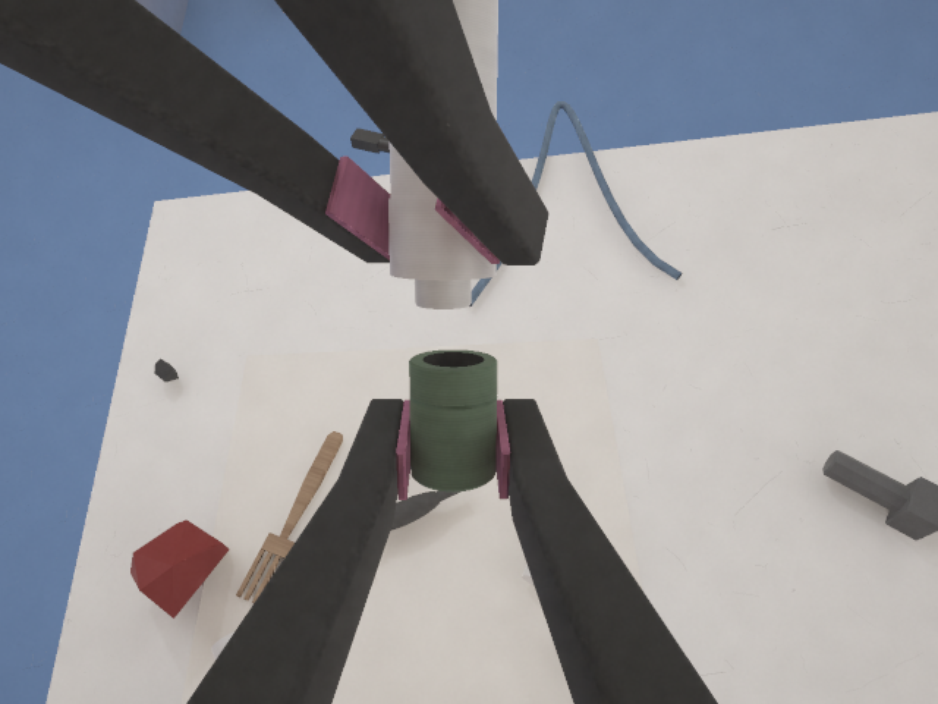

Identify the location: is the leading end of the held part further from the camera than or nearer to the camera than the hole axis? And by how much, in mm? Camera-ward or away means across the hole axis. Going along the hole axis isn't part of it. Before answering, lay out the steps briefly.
Leading end at x=443, y=305, hole at x=453, y=359
Gap along the axis ≈ 10.9 mm
Pushed straight in, it lands at x=443, y=361
Its miss has a component of 2.7 px nearer to the camera
Scale that way ≈ 1.29 px/mm
Offset = 2.7 / 1.29 = 2.1 mm
So: Nearer, 2.1 mm
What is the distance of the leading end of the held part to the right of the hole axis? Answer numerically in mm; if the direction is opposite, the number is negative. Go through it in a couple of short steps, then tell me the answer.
Leading end at x=443, y=305, hole at x=453, y=359
Gap along the axis ≈ 10.9 mm
Pushed straight in, it lands at x=443, y=361
Its miss has a component of 10.2 px to the left
Scale that way ≈ 5.22 px/mm
Offset = 10.2 / 5.22 = 2.0 mm
So: -2.0
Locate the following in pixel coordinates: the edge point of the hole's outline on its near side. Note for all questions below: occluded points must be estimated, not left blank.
x=453, y=367
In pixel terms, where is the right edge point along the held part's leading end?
x=469, y=305
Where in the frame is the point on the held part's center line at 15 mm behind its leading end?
x=443, y=222
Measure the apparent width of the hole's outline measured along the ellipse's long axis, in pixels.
61 px
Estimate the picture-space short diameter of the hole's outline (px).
15 px
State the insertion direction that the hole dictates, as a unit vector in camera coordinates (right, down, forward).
[-0.01, 0.97, 0.23]
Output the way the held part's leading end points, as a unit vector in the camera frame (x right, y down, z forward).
[-0.01, 0.97, 0.23]
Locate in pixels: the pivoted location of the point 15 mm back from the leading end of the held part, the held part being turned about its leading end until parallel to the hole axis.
x=443, y=222
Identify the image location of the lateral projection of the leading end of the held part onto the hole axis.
x=453, y=303
